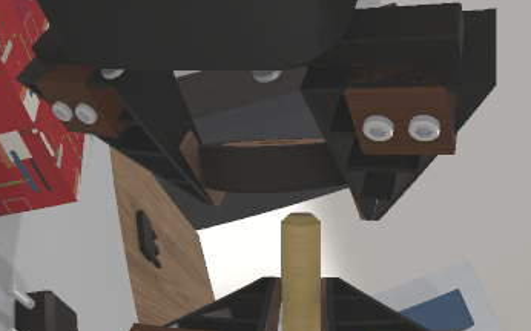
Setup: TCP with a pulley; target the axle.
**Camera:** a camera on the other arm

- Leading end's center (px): (280,182)
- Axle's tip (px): (300,214)
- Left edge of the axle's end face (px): (288,214)
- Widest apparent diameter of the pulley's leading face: 161 px
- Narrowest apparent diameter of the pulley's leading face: 19 px
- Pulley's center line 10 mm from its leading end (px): (277,142)
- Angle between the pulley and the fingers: 45°
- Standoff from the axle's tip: 0.0078 m
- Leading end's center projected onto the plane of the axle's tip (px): (280,212)
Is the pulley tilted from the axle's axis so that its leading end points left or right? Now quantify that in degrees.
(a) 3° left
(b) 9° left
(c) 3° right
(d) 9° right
c
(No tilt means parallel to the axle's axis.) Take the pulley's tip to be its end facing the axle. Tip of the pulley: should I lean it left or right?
Left.
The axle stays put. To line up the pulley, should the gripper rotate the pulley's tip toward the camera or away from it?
Rotate the tip 2° away from the camera.
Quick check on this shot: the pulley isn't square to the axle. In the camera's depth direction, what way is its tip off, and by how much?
Toward the camera, 2°
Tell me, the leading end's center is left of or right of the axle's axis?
Left
